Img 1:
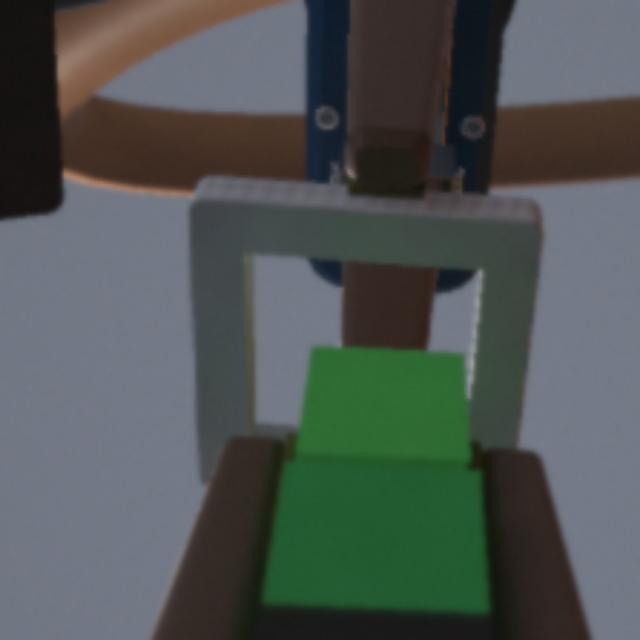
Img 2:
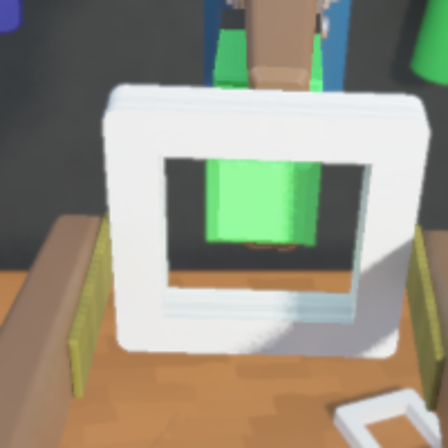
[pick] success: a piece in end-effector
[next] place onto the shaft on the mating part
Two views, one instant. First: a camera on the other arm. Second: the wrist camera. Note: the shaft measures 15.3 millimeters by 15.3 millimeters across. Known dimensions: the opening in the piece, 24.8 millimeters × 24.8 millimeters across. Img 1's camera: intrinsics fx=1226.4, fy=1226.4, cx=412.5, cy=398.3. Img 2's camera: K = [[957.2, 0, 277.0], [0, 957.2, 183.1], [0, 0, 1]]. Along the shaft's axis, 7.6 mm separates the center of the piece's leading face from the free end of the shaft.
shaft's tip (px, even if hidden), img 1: (385, 403)
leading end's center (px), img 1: (359, 365)
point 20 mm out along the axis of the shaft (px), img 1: (390, 311)
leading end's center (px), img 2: (262, 216)
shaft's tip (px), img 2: (262, 204)
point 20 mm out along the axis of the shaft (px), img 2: (258, 296)
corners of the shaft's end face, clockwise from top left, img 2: (219, 165), (308, 169), (302, 241), (218, 237)
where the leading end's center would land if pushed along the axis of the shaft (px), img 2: (263, 185)
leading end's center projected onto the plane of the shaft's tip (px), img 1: (356, 402)
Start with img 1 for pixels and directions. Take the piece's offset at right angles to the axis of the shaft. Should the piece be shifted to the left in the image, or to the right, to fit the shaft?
It should be shifted to the right.
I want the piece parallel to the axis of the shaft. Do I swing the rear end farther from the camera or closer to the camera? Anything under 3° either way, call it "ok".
ok
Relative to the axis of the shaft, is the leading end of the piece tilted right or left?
left
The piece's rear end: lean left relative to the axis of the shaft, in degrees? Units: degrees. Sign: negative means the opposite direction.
-2.2
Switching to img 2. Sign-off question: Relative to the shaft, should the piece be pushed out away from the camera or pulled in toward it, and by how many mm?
Out away from the camera, 3.1 mm
